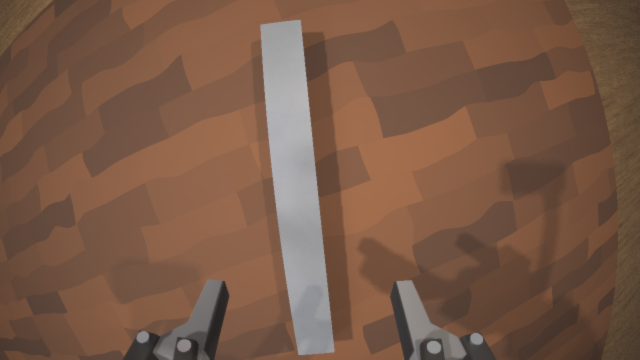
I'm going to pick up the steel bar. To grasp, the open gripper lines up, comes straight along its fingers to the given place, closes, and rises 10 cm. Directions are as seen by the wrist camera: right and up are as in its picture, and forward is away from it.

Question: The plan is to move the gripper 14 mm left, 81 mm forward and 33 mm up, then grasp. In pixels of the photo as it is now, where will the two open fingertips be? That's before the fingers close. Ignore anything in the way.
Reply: [243, 192] and [340, 193]

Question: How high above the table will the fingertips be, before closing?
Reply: 6 mm

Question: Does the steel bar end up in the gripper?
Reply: Yes.
